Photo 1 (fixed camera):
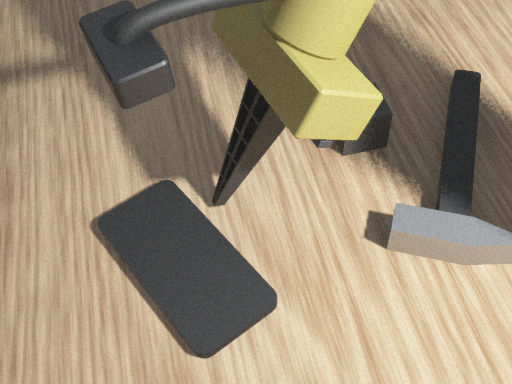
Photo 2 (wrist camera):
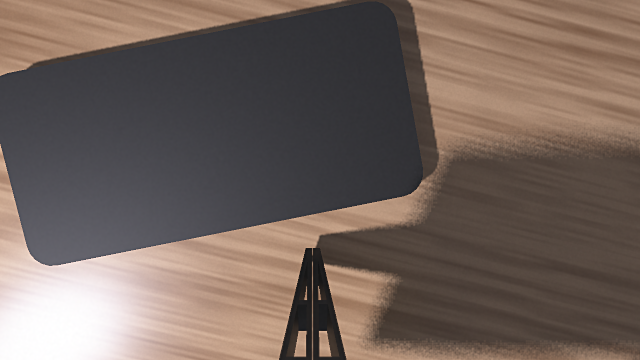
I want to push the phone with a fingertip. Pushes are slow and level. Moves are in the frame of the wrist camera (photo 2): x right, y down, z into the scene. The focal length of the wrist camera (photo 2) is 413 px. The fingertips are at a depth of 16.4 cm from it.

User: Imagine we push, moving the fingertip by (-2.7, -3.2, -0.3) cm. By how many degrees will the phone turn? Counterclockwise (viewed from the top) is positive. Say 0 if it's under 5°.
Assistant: 0
